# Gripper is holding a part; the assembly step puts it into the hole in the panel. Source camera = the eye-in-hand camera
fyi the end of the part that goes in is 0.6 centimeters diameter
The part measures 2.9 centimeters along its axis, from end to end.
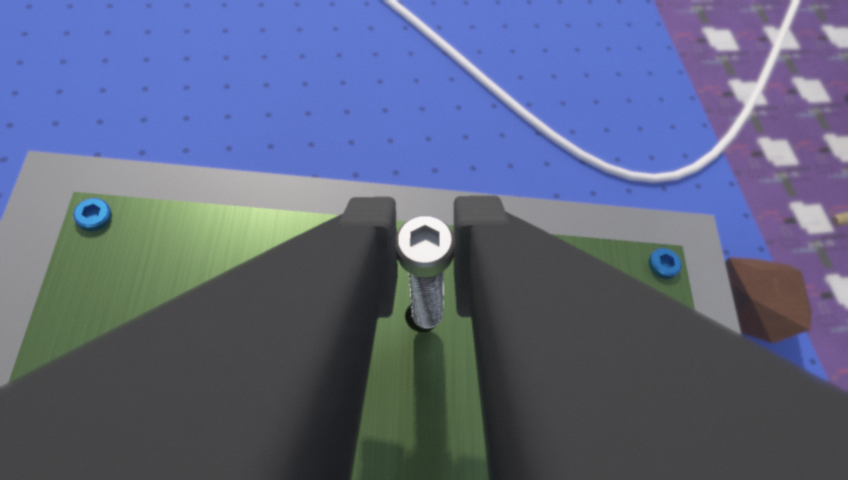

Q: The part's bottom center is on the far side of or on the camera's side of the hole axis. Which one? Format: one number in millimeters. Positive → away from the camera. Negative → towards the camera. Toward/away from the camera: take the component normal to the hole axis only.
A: -1.2
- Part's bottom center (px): [427, 314]
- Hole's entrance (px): [421, 316]
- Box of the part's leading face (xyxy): [412, 301, 442, 328]
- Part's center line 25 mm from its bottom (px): [425, 251]
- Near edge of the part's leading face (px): [423, 328]
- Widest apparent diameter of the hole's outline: 34 px
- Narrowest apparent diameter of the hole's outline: 31 px
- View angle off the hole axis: 24°
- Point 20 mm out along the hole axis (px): [436, 271]
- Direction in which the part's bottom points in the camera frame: [0.02, 0.50, 0.87]
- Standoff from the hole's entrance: 4.4 mm
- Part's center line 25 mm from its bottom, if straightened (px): [449, 253]
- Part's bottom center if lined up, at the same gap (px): [424, 307]
